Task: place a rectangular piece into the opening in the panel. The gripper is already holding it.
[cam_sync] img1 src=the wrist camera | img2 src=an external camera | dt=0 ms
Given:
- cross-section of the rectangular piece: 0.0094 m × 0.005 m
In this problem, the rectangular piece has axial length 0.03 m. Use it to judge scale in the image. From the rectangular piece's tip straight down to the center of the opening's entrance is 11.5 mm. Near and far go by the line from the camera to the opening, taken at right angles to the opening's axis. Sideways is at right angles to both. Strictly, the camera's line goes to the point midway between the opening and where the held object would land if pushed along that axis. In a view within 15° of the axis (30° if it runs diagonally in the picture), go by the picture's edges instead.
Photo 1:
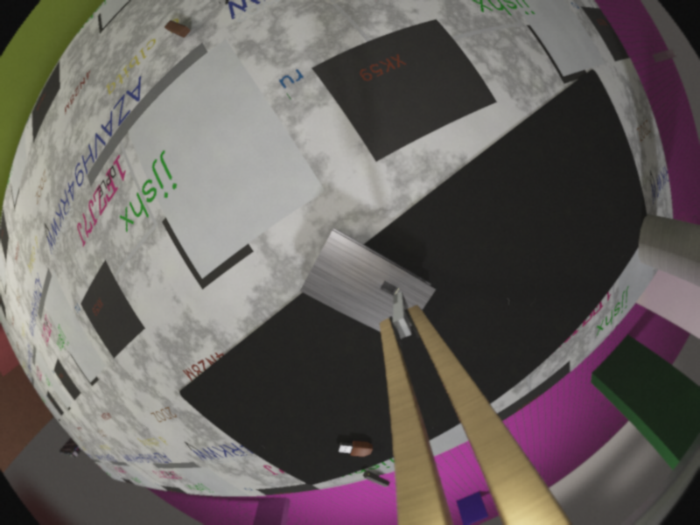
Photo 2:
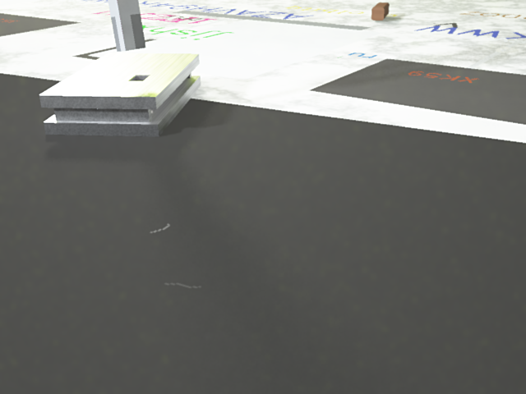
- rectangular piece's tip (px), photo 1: (400, 300)
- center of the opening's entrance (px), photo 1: (389, 288)
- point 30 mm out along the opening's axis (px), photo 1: (398, 310)
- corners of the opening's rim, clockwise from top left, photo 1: (384, 280), (398, 288), (393, 295), (380, 288)
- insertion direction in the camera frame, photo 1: [0.00, -0.25, 0.97]
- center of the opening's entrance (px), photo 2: (139, 78)
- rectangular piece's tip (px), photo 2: (131, 49)
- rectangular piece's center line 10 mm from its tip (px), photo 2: (126, 21)
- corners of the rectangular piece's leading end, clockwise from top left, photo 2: (116, 51), (137, 48), (146, 48), (125, 51)
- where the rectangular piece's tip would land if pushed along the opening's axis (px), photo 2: (134, 81)
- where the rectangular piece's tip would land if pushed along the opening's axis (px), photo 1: (397, 292)
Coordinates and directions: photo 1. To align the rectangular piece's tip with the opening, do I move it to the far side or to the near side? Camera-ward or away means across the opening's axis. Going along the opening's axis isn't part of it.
near side
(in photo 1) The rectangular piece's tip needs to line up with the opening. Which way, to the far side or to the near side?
near side
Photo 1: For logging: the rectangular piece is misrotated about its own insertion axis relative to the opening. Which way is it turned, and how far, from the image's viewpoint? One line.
clockwise 33 degrees
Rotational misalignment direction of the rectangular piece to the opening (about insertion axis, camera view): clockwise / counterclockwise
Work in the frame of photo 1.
clockwise
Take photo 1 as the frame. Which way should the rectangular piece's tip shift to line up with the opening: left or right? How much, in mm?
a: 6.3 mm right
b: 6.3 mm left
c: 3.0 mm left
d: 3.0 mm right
c
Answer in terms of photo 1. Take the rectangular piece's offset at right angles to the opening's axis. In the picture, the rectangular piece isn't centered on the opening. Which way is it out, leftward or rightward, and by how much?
Rightward, 3.0 mm
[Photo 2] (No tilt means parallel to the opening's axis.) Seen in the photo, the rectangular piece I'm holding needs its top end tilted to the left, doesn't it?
No
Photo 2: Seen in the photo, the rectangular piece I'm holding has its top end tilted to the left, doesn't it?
Yes
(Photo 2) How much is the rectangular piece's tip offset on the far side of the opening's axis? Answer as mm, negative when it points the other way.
-5.2
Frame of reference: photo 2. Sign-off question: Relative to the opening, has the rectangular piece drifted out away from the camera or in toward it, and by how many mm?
In toward the camera, 5.2 mm
